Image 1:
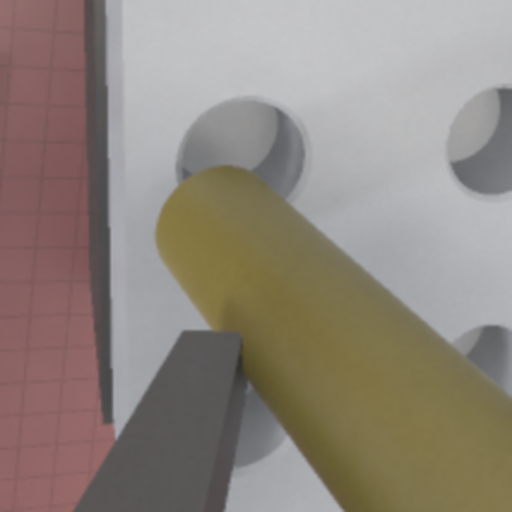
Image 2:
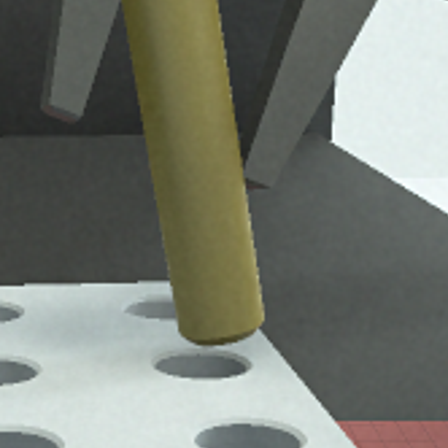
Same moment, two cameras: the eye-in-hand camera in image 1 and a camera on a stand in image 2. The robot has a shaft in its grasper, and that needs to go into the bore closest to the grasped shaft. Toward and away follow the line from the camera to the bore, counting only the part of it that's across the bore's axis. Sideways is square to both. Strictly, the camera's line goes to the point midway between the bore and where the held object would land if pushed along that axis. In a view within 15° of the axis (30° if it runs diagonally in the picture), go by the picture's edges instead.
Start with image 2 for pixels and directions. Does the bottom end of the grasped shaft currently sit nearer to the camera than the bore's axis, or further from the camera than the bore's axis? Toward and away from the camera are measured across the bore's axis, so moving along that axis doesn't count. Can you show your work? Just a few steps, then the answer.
Image 2: leading end at (223, 335), bore at (201, 363)
Image 1: leading end at (210, 218), bore at (246, 162)
Let g be the gap along the axis, d the offset away from image 2's camera, and s the offset to the right in image 2
s ≈ 3.8 mm
In image 2 it looks 5.2 mm out along the axis: 0.95 g + 0.3 d = 5.2
In image 1 it looks -7.5 mm across the axis (right is positive): -0.68 d - 0.73 s = -7.5
Solving: g = 3.3 mm, d = 7.0 mm
Answer: Further

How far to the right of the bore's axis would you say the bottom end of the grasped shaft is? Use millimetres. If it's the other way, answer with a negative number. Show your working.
Leading end at (223, 335), bore at (201, 363)
Gap along the axis ≈ 3.3 mm
Pushed straight in, it lands at (222, 352)
Its miss has a component of 20.7 px to the right
Scale that way ≈ 5.46 px/mm
Offset = 20.7 / 5.46 = 3.8 mm
Answer: 3.8

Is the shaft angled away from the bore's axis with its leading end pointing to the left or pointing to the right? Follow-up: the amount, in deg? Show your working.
Leading end at (223, 335)
50 mm back along its center line: (178, 60)
If it were straight, that would be at (237, 55)
The difference has a component of 58.1 px to the left
At about 5.83 px/mm, that's 58.1 / 5.83 = 10.0 mm
Its rear end leans asin(10.0 / 50) = 12° that way, so its leading end points to the right
Answer: 12° right
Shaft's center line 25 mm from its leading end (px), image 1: (296, 311)
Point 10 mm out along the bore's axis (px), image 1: (262, 189)
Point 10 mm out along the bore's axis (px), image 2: (203, 310)
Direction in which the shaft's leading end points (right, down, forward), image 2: [0.20, 0.91, 0.36]
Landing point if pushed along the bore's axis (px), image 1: (206, 208)
